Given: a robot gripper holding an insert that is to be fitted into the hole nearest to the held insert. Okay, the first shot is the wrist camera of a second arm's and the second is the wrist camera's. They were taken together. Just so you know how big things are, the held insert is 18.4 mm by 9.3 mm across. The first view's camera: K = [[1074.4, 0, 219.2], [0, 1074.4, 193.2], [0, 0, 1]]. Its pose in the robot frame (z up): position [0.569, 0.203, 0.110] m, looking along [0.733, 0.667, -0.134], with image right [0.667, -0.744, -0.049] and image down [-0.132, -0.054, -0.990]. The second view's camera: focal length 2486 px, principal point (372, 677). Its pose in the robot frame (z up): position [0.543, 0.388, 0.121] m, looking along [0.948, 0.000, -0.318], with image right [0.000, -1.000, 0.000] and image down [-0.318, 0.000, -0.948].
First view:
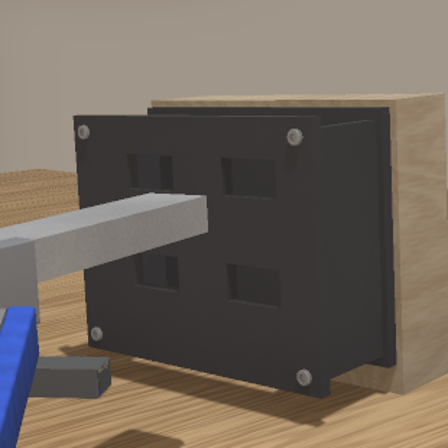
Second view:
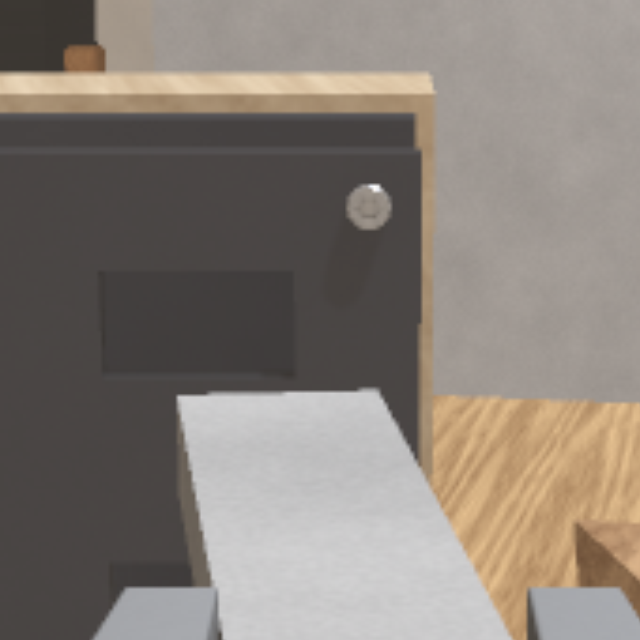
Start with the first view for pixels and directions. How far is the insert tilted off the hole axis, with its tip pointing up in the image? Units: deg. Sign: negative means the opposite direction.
2
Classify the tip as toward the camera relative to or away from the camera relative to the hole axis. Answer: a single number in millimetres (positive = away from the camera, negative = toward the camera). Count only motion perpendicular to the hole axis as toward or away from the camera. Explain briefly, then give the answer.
Tip at (181, 211), hole at (248, 178)
Gap along the axis ≈ 38.7 mm
Pushed straight in, it lands at (274, 191)
Its miss has a component of 23.5 px toward the camera
Scale that way ≈ 2.62 px/mm
Offset = 23.5 / 2.62 = 9.0 mm
So: -9.0
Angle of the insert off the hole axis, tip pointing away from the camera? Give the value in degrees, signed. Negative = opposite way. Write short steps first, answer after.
If it were straight, the insert would be seen about 45° from end-on
It's seen about 39° from end-on
Its back end leans 45 - 39 = 6° toward the camera, so its tip points away from the camera
So: 6
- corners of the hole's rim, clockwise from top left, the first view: (221, 157), (274, 159), (276, 200), (222, 196)
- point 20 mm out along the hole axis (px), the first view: (201, 187)
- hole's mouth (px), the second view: (197, 324)
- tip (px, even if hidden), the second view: (277, 439)
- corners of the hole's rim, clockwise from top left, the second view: (98, 270), (294, 270), (295, 378), (102, 378)
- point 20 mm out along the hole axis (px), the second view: (184, 362)
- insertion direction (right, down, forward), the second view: [0.00, -0.32, 0.95]
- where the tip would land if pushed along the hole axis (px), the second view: (290, 357)
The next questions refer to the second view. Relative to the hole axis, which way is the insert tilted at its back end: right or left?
right
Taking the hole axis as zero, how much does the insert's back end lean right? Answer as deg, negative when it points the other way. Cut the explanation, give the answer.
7
